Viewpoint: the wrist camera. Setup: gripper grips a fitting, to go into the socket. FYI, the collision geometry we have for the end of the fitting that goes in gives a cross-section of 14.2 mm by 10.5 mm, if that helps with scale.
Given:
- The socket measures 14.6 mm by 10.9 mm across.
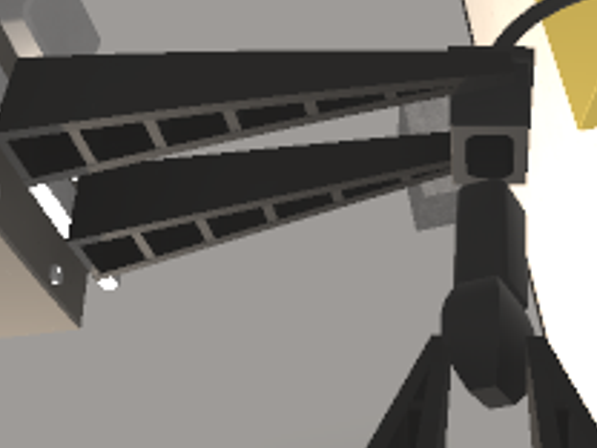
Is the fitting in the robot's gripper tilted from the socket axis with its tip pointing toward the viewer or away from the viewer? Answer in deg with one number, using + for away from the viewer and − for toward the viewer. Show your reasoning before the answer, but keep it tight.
Tip at [491, 201]
30 mm back along its center line: [491, 337]
If it were straight, that would be at [491, 337]
The difference has a component of 0.0 px toward the viewer
At about 2.65 px/mm, that's 0.0 / 2.65 = 0.0 mm
Its rear end leans asin(0.0 / 30) = 0° that way
Answer: 0

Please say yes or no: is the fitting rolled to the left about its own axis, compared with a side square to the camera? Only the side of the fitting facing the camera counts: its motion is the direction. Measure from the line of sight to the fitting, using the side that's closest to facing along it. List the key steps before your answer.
Across its tip, its midline runs from [468, 207] to [515, 195]
Square to the camera, that would run from [466, 201] to [517, 201]
So it's rolled about 23° to the left
Answer: yes

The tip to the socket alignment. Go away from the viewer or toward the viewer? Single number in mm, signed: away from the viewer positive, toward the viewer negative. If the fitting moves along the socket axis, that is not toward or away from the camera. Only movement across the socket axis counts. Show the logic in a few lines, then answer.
Tip at [491, 201], socket at [489, 156]
Gap along the axis ≈ 20.8 mm
Pushed straight in, it lands at [492, 123]
Its miss has a component of 33.1 px toward the viewer
Scale that way ≈ 3.07 px/mm
Offset = 33.1 / 3.07 = 10.8 mm
Answer: 10.8

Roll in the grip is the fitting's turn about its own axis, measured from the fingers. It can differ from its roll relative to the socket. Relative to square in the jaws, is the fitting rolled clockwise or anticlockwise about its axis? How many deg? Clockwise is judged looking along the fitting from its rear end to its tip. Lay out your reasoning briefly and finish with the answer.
Across its tip, its midline runs from [468, 207] to [515, 195]
Square in the fingers, that would run from [466, 201] to [517, 201]
So it's rolled about 23° anticlockwise
Answer: anticlockwise, 23°

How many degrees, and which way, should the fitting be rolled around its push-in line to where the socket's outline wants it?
23° clockwise.

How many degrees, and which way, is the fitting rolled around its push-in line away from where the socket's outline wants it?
23° counterclockwise.

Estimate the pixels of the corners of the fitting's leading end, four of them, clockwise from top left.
[454, 187], [502, 175], [527, 214], [482, 225]

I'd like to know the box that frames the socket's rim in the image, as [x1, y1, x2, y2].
[464, 134, 515, 177]
